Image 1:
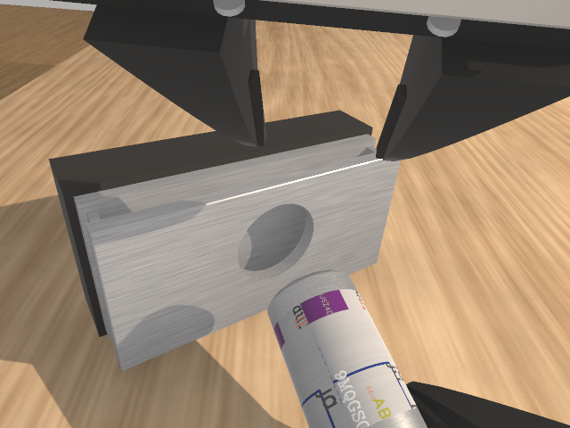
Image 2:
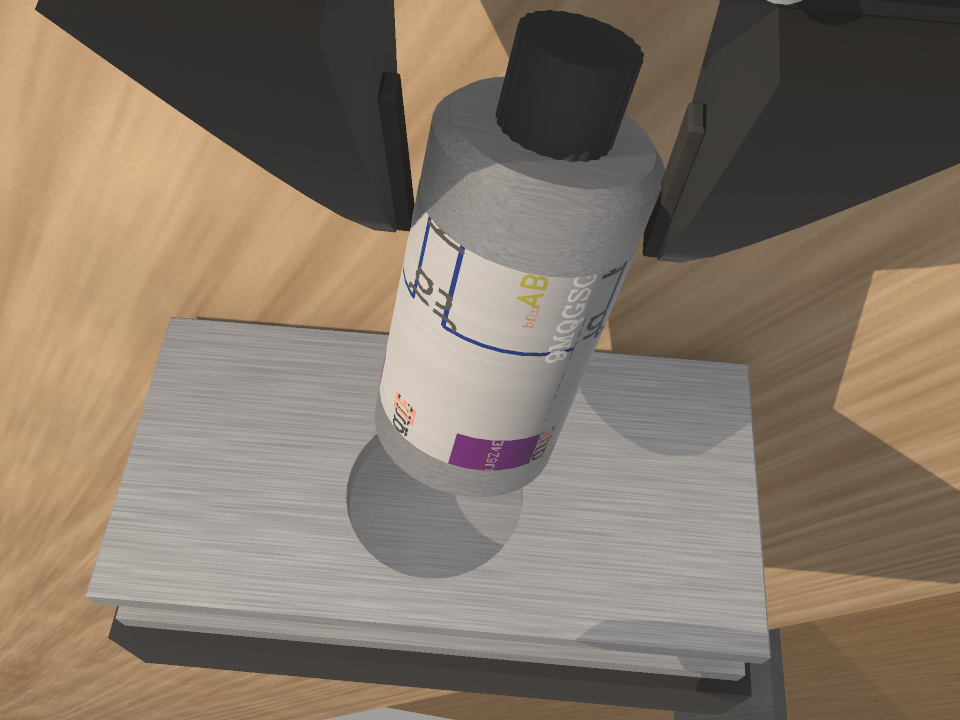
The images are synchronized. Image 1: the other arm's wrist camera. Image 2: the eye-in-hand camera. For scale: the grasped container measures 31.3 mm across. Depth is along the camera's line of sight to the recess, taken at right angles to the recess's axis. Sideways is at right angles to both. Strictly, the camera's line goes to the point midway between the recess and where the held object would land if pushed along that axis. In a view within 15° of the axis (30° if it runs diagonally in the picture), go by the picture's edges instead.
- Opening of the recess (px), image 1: (277, 242)
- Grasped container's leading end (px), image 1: (308, 292)
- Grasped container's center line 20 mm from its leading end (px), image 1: (331, 345)
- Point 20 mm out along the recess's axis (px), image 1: (305, 271)
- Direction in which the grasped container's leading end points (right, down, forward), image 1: [-0.36, -0.75, 0.55]
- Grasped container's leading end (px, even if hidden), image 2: (462, 431)
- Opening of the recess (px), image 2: (435, 491)
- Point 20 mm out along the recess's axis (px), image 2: (432, 450)
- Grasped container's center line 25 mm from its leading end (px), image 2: (494, 325)
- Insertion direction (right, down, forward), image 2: [-0.02, 0.50, 0.87]
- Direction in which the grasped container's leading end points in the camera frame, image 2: [-0.21, 0.71, 0.67]
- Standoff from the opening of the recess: 29.2 mm
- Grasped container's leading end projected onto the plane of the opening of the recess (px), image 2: (462, 494)
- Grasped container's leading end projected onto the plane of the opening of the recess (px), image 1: (265, 246)

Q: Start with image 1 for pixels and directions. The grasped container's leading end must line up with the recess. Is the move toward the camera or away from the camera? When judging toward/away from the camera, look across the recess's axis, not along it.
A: Away

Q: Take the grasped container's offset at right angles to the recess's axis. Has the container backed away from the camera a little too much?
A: No

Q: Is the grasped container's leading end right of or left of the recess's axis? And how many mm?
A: 4.5 mm left

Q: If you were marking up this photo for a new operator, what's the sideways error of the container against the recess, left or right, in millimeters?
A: Left, 4.5 mm

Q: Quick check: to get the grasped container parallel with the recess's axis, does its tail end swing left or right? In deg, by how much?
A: 18° right

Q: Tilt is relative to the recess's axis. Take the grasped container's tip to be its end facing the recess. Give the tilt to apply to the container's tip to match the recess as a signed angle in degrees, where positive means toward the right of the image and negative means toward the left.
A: -18°

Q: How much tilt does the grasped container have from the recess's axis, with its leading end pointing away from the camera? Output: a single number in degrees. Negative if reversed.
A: -9

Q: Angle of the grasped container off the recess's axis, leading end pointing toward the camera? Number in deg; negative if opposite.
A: 9

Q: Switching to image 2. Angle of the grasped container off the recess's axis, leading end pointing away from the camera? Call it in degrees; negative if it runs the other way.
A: -16

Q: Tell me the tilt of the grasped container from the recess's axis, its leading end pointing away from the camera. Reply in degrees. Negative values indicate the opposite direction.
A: -16

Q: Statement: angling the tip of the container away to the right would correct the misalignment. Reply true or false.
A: true

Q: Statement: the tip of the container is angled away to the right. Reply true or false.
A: false
